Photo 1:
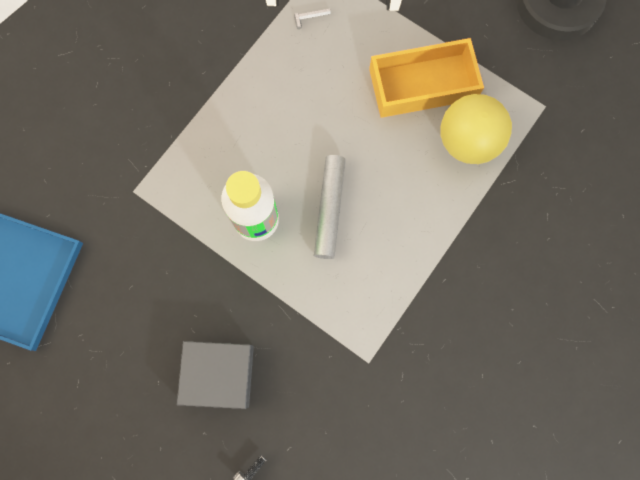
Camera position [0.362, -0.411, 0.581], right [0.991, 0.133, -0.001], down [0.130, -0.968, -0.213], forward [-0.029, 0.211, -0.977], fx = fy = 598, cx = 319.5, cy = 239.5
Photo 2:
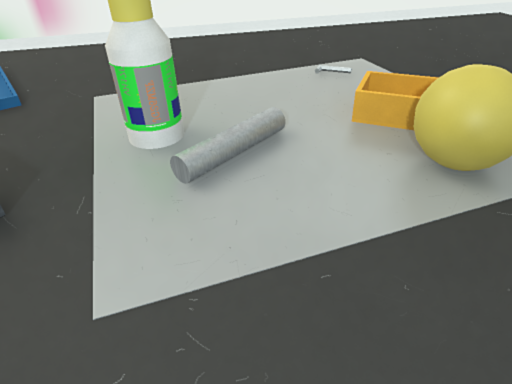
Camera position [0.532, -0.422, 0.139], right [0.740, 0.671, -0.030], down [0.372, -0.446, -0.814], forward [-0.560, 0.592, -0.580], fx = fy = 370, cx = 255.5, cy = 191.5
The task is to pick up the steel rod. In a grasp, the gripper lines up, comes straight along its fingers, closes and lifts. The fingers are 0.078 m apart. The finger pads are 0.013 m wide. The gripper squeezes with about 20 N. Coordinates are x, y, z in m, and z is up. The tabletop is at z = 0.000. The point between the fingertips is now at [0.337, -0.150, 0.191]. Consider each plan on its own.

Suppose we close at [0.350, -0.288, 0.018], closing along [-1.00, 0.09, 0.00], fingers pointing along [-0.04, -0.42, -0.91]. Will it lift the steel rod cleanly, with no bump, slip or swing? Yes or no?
No

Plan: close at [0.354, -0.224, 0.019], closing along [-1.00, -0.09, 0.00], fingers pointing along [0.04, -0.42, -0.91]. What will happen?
It slips out of the fingers as they lift.

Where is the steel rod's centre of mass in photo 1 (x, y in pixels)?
[329, 206]
